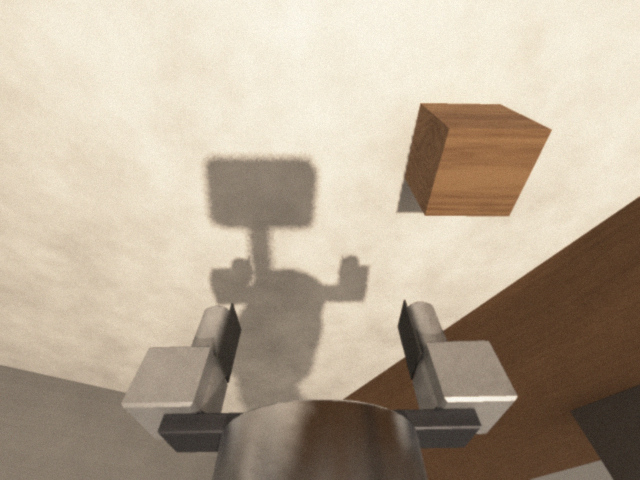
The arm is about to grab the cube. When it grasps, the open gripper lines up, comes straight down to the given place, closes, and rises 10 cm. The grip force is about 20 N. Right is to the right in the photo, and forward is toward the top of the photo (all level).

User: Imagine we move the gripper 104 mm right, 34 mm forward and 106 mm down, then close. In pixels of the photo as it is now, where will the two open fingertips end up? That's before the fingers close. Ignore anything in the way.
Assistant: (409, 161) and (521, 158)

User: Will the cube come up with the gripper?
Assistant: Yes.

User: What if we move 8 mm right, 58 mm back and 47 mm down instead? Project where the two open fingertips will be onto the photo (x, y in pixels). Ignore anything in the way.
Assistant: (276, 313) and (384, 310)

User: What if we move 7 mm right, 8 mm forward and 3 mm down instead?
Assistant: (251, 301) and (417, 298)

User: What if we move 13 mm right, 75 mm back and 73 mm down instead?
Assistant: (287, 300) and (381, 298)

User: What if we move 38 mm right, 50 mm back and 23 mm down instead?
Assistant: (316, 334) and (437, 332)

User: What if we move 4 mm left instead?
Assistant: (229, 316) and (391, 313)

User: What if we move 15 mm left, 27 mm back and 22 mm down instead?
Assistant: (228, 313) and (359, 311)

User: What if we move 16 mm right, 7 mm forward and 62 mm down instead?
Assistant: (281, 230) and (405, 227)

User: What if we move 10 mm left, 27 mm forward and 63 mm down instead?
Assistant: (234, 202) and (366, 199)
